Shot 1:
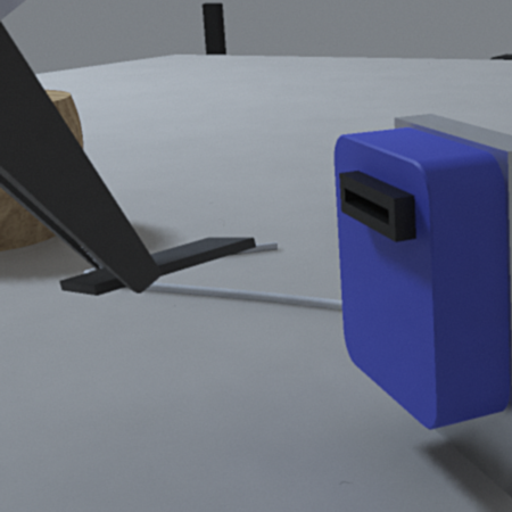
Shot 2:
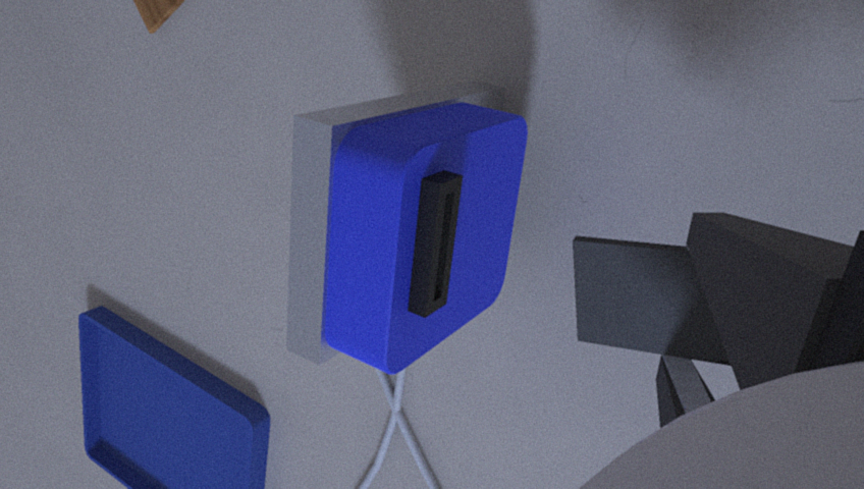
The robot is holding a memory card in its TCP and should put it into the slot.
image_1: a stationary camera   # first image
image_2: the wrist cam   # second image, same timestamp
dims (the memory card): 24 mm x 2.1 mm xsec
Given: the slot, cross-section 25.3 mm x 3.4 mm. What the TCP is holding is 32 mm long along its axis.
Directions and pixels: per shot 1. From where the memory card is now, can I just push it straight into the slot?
Not yet. Tilt the memory card's rear end 7.6° toward the top of the picture and 8.5° away from the viewer, pivoting on its leading end. Turn it 11.3° clockwise, as seen from its rear end. Move the memory card 3 mm toward the top of the picture and 2 mm toward the viewer. Then slide it straight in.
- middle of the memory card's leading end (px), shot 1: x=231, y=241
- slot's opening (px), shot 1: x=365, y=205
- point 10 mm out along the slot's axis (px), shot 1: x=322, y=211
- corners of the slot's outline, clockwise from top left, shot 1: x=344, y=187, x=388, y=209, x=389, y=225, x=345, y=202
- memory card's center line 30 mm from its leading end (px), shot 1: x=87, y=285
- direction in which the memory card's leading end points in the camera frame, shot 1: [0.79, -0.23, 0.57]
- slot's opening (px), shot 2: x=443, y=247
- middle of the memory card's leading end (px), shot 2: x=576, y=289
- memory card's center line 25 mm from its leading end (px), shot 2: x=706, y=307
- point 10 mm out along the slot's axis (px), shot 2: x=483, y=261
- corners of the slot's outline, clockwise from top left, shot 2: x=446, y=194, x=454, y=191, x=441, y=296, x=433, y=302
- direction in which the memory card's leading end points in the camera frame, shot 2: [-0.89, -0.10, 0.45]
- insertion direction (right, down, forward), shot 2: [-0.84, -0.29, 0.46]
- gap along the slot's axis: 30 mm
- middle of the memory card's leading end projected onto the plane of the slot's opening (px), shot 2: x=452, y=247
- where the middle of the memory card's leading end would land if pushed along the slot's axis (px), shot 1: x=364, y=221
